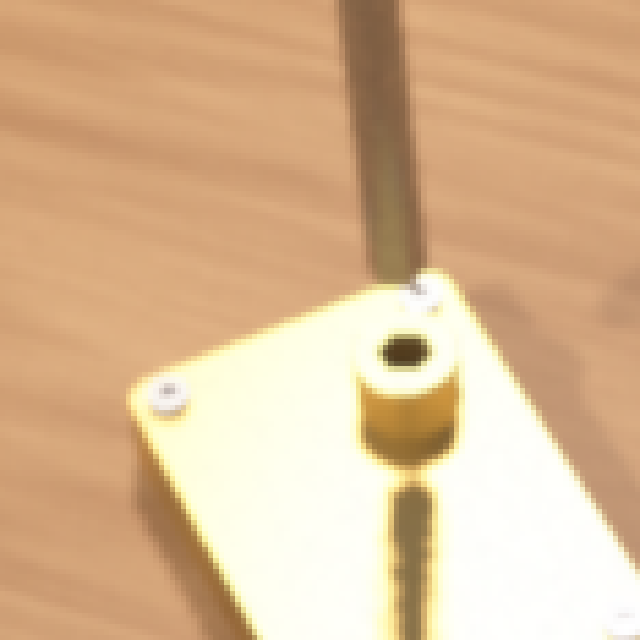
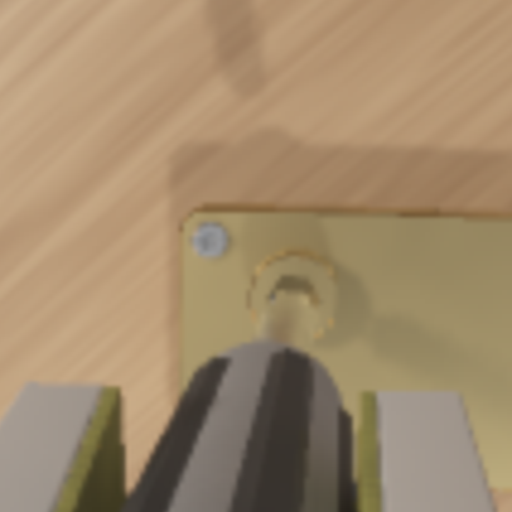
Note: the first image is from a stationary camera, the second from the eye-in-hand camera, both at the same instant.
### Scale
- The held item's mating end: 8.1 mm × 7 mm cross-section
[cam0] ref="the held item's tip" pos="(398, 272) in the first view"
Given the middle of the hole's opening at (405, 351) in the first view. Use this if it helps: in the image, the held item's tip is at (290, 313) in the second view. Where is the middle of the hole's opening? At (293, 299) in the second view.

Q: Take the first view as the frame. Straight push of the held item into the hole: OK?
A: Yes. It's lined up and straight, so guide it straight in.
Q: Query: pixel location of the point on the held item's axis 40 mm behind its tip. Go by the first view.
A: (375, 64)
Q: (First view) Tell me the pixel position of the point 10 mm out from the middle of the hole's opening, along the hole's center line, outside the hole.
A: (400, 303)
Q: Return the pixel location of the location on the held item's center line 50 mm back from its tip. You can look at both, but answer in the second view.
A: (274, 380)
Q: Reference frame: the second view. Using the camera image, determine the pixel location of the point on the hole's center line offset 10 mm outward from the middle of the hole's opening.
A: (291, 308)
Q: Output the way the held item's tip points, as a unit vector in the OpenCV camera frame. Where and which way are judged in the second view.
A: [-0.06, -0.25, 0.97]
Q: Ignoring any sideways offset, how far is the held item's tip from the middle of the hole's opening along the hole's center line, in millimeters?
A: 16 mm
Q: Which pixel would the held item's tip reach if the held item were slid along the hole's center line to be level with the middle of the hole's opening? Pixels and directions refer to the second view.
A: (293, 298)
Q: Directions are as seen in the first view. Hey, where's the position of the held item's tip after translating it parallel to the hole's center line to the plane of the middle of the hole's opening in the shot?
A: (406, 350)
